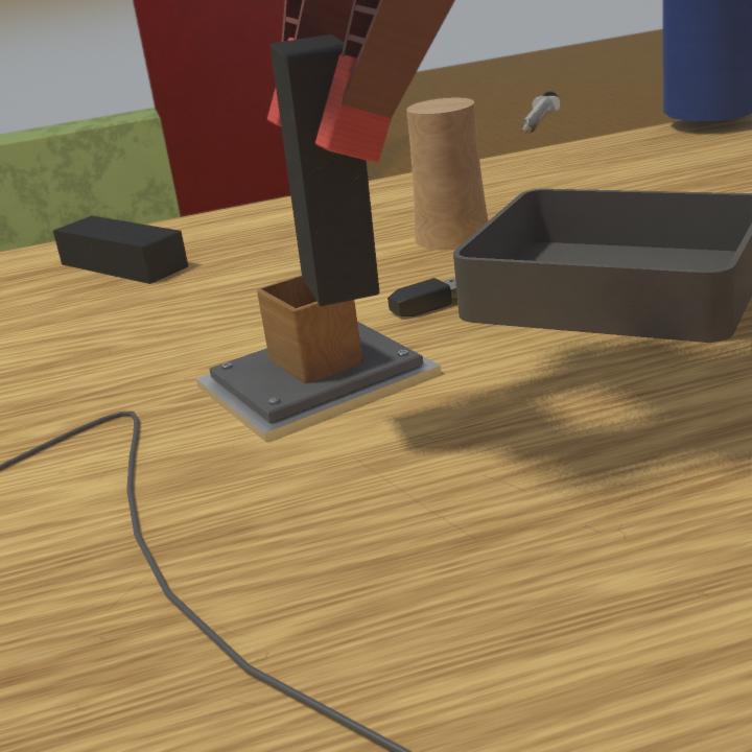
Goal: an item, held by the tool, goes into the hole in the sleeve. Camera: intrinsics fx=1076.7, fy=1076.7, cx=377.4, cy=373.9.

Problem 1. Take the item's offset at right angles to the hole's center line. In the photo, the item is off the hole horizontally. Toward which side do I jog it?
The left side
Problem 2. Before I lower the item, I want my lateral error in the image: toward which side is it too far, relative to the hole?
The right.
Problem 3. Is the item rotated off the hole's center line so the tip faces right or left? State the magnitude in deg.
Left, 1 degree
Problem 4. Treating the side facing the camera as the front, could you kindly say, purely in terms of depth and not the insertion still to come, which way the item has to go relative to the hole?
Toward the back
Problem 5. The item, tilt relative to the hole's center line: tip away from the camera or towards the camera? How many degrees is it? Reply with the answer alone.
Away, 2 degrees
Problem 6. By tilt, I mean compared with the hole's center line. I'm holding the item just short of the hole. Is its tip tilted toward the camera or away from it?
Away from the camera.
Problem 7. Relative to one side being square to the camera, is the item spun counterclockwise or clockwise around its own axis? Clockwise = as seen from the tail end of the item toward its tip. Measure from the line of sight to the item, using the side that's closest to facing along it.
Counterclockwise
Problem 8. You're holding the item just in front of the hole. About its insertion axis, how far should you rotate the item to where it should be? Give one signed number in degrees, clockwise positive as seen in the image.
-16°
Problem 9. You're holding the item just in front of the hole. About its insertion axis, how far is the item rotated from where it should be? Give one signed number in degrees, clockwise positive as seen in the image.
+16°
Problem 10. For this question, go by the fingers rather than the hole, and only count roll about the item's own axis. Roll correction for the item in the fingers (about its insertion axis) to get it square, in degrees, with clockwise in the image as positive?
-11°
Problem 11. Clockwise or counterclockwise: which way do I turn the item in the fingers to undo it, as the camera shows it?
counterclockwise
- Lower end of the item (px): (340, 286)
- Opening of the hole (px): (304, 289)
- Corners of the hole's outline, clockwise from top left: (260, 288), (311, 272), (348, 290), (295, 308)
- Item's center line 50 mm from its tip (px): (322, 140)
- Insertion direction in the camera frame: [0.12, 0.90, 0.43]
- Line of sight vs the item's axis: 67 degrees
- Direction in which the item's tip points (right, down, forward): [0.09, 0.88, 0.46]
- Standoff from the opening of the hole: 17.1 mm
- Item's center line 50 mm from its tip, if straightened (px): (318, 139)
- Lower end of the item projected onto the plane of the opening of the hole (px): (346, 333)
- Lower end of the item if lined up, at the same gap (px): (297, 247)
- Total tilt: 3 degrees
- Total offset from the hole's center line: 49.9 mm
